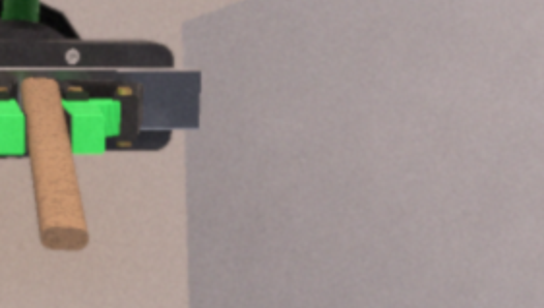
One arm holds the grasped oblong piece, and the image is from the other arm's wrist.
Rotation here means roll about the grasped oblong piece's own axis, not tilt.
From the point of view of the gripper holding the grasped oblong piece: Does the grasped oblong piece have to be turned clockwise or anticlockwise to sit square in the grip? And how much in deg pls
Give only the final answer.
4° clockwise

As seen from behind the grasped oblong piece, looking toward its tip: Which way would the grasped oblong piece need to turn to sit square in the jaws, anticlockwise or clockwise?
Clockwise
